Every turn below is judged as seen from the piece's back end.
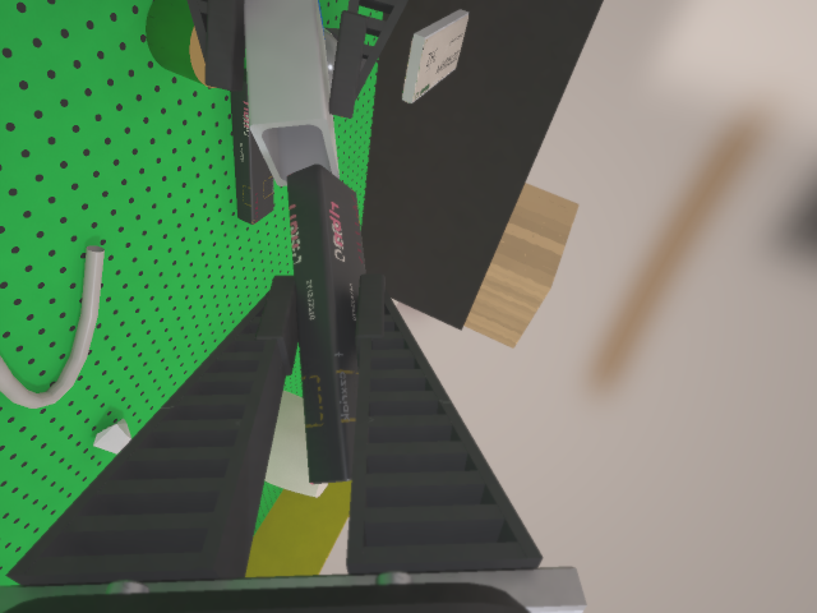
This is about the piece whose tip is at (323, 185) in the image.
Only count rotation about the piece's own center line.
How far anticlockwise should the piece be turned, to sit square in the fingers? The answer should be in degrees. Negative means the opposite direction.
-26
